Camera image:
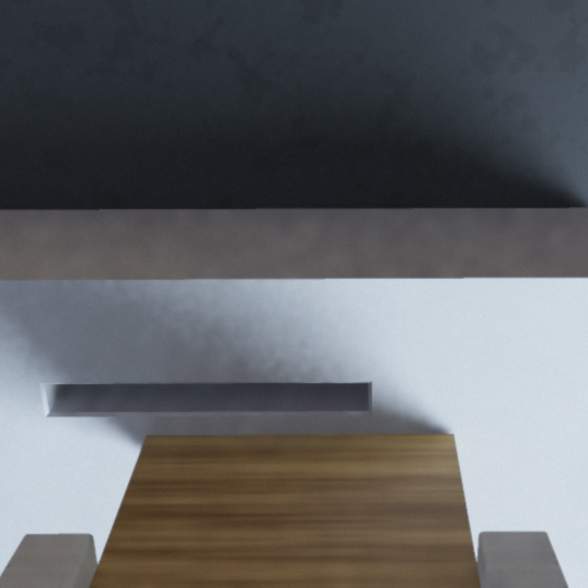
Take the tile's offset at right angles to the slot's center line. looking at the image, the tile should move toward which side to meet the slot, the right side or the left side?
the left side

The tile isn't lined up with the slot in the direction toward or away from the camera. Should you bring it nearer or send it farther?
Nearer
